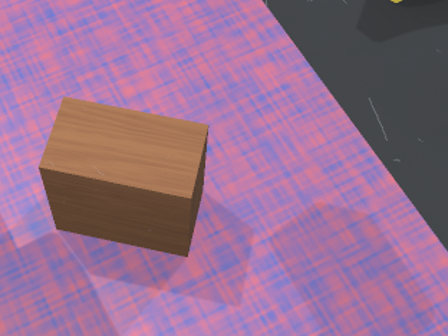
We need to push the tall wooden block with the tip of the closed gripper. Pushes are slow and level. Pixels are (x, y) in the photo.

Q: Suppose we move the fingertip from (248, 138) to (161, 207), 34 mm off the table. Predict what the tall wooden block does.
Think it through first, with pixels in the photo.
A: In the photo, it goes mostly left.
The center of mass is at (128, 180). Projected to the push's height, it's at (127, 175).
The push's line passes below the center of mass.
Pushing left, below the center of mass, turns it clockwise.
Answer: It slides, and turns clockwise by about 25° (seen from above).
